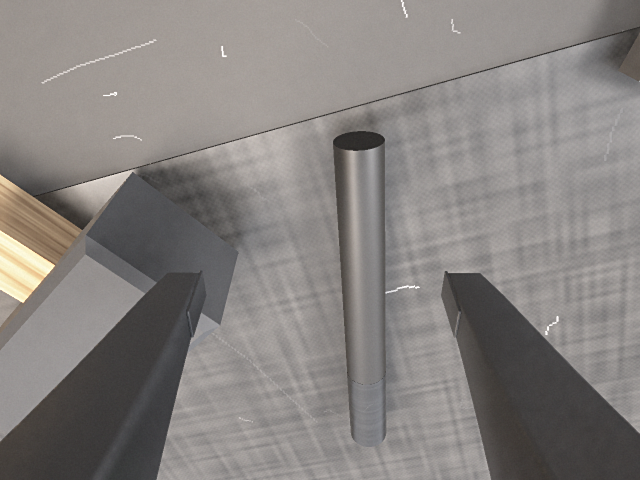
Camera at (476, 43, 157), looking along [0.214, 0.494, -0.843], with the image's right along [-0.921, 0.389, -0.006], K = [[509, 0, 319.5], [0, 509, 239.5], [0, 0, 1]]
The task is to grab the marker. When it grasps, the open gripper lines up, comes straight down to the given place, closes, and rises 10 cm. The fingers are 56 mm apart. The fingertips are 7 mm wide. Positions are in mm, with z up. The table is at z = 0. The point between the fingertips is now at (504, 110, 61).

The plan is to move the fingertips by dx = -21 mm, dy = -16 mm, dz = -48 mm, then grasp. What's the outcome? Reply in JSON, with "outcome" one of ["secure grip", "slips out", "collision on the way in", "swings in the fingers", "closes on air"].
{"outcome": "closes on air"}

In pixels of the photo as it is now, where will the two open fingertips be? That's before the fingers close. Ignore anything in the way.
(273, 118) and (466, 117)

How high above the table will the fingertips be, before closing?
13 mm

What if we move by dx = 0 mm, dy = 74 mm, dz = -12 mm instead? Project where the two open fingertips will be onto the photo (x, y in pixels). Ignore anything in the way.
(325, 427) and (496, 427)
